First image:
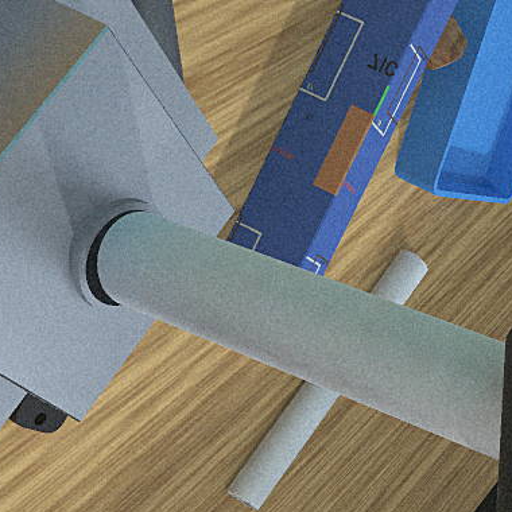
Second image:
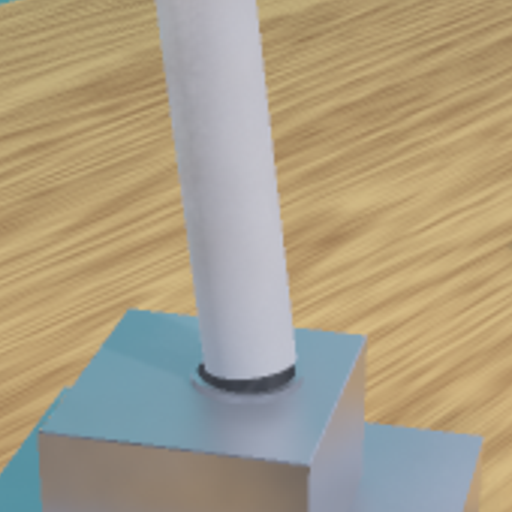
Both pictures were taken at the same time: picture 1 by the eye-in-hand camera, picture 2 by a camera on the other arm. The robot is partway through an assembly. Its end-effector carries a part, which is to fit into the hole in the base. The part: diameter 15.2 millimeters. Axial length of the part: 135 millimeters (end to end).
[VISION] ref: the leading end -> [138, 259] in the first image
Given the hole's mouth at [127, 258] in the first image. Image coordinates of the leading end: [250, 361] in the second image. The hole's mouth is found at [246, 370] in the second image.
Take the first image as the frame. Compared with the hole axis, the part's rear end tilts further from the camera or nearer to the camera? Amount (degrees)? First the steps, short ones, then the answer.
Leading end at [138, 259]
50 mm back along its center line: [400, 361]
If it were straight, that would be at [401, 399]
The difference has a component of 15.1 px nearer to the camera
At about 2.58 px/mm, that's 15.1 / 2.58 = 5.9 mm
Its rear end leans asin(5.9 / 50) = 7° that way, so its leading end points further from the camera
Answer: nearer, 7°
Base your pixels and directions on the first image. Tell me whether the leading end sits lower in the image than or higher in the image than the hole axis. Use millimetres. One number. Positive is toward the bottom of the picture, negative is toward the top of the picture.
-0.7
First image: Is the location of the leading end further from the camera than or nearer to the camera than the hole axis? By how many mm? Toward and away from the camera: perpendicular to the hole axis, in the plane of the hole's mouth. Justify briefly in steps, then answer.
The first image: leading end at [138, 259], hole at [127, 258]
The second image: leading end at [250, 361], hole at [246, 370]
Let g be the gap along the axis, d the offset away from the first image's camera, and s the offset downward in the first image
s ≈ -0.7 mm
In the first image it looks 1.4 mm out along the axis: 0.78 g + 0.63 d = 1.4
In the second image it looks 0.6 mm across the axis (right is positive): 1.0 d - 0.02 s = 0.6
Solving: g = 1.3 mm, d = 0.6 mm
Answer: further, 0.6 mm
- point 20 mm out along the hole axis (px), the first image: [228, 312]
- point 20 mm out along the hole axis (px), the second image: [246, 259]
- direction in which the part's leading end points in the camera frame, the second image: [0.07, 0.91, 0.40]
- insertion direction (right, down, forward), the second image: [-0.05, 0.88, 0.48]
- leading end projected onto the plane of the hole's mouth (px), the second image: [250, 368]
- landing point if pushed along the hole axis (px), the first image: [131, 256]
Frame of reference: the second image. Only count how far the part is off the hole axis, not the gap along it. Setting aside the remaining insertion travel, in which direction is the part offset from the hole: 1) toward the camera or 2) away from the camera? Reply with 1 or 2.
2
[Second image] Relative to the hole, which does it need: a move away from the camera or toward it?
toward
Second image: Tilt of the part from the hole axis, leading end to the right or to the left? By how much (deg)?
right, 7°
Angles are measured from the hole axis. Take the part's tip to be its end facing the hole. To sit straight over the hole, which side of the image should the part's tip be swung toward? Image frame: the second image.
Left
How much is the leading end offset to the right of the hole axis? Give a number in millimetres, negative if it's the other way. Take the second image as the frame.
0.6
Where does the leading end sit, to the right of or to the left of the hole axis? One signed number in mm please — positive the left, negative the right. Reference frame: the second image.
-0.6
